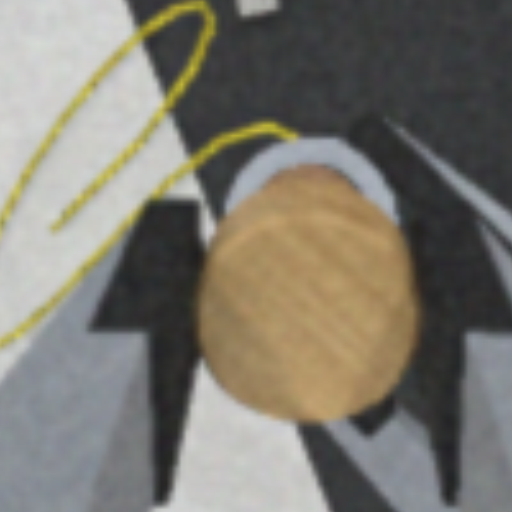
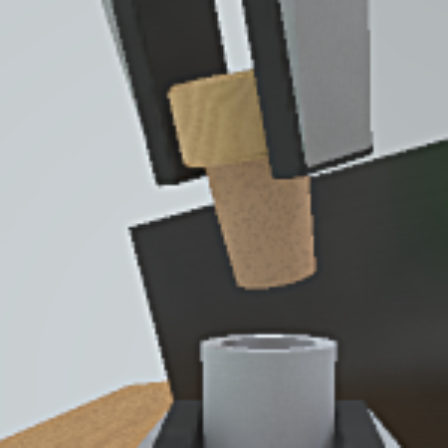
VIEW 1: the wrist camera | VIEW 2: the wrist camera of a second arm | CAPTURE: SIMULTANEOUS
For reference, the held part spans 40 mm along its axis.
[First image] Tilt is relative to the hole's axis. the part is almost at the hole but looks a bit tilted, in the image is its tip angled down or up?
its tip is angled up.

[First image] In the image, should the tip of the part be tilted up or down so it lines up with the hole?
down
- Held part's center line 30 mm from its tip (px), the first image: [306, 291]
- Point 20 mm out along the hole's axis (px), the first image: [303, 230]
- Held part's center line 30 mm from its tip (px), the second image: [249, 128]

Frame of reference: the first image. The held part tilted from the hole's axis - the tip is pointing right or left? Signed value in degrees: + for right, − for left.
-3

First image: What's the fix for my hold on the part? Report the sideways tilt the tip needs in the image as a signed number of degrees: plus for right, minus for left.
3°
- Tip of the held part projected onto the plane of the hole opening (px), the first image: [311, 212]
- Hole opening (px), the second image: [268, 342]
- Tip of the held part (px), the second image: [275, 275]

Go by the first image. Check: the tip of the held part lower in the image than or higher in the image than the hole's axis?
Higher
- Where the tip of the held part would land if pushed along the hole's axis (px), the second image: [275, 342]
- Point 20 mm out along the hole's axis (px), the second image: [268, 249]
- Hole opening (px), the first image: [309, 224]
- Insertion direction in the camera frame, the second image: [0.00, 0.98, 0.20]
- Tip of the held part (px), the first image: [307, 216]
